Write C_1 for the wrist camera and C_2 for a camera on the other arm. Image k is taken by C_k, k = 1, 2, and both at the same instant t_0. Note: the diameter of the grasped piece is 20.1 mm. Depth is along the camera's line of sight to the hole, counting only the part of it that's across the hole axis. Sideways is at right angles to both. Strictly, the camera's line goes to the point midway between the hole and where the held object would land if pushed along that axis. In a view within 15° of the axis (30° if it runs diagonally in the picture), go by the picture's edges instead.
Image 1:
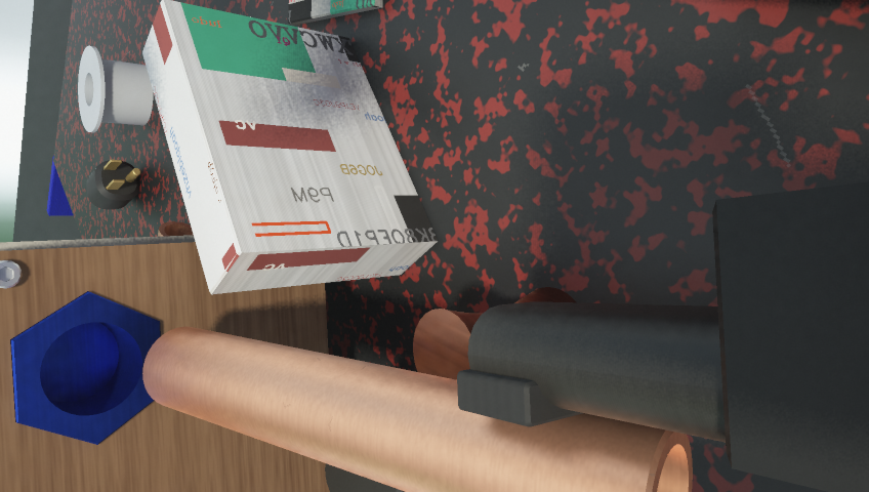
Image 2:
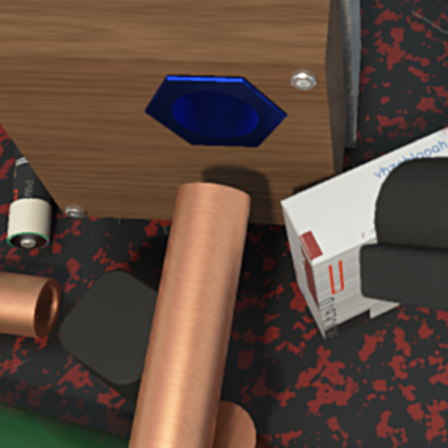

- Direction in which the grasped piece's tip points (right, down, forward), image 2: [0.12, -0.92, 0.37]
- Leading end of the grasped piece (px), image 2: [214, 194]
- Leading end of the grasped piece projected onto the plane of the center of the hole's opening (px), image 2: [222, 145]
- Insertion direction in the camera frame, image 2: [0.07, -0.85, 0.53]
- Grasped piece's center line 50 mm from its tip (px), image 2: [181, 382]

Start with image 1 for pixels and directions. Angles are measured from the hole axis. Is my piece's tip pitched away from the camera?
No.

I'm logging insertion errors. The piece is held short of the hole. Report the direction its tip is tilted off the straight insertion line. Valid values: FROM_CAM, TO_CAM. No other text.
TO_CAM
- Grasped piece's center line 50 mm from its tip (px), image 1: [317, 403]

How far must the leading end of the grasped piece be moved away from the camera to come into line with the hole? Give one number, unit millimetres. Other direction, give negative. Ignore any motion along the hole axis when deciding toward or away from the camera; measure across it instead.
-14.1

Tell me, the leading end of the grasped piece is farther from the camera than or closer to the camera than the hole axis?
Farther
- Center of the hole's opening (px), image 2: [215, 115]
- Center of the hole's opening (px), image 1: [93, 368]
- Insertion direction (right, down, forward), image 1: [-0.67, 0.02, 0.74]
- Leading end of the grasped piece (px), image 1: [181, 366]
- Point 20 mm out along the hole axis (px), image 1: [117, 379]
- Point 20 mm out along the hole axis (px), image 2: [204, 181]
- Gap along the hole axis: 15.6 mm
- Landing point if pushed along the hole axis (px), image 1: [160, 359]
